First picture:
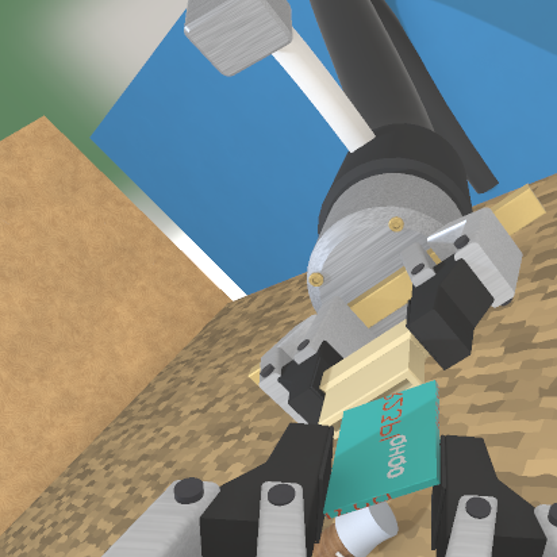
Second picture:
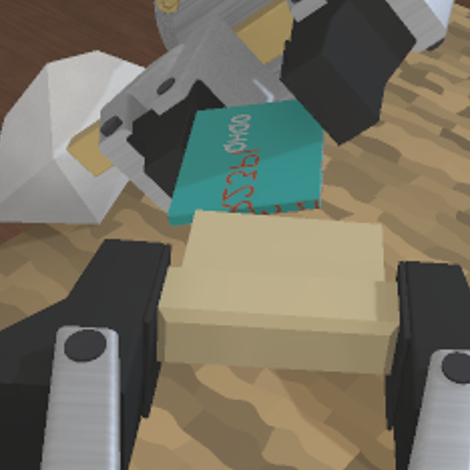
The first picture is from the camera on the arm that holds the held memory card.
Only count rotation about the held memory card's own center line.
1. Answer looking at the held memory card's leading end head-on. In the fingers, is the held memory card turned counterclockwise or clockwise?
clockwise

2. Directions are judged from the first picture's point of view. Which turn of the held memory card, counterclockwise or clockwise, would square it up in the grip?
clockwise

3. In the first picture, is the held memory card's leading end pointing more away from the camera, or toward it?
away

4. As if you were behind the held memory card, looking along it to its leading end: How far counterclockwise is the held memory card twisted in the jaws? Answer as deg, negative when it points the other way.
28.8

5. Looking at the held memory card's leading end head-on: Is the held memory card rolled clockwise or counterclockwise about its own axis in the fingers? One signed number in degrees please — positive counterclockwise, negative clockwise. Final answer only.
-28.8
